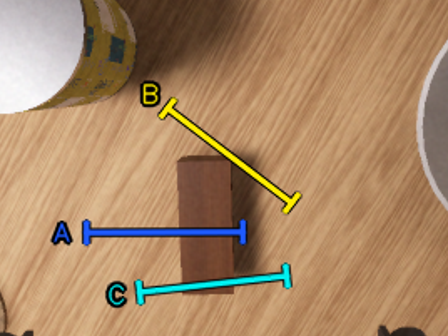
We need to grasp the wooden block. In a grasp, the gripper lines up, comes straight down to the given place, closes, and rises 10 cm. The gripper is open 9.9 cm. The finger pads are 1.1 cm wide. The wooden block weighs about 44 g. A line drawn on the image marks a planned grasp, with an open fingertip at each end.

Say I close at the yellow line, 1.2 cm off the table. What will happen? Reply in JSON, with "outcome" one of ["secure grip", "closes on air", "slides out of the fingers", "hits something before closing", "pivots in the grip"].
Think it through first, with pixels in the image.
Open fingertips: [167, 108] and [291, 202]
Way in: clear.
The fingers overlap it by 1.5 cm from their tips.
They meet a corner or a slope.
That's too steep for friction to hold.
Answer: {"outcome": "slides out of the fingers"}
